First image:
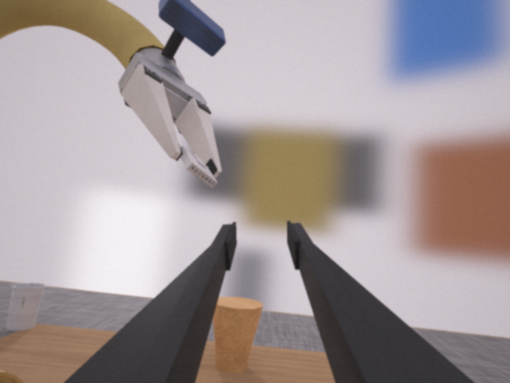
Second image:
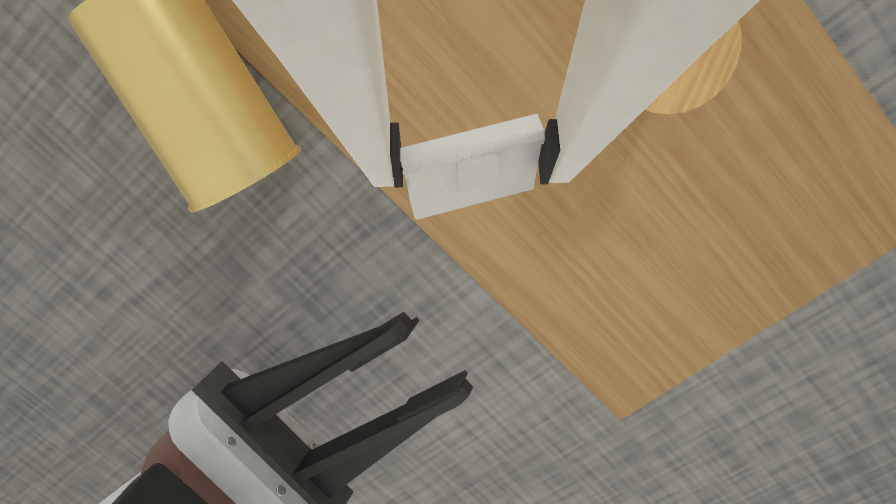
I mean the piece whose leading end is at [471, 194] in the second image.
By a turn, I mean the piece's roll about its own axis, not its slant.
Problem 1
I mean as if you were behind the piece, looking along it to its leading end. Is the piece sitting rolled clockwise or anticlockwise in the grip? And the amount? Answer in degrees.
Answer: anticlockwise, 13.7 degrees
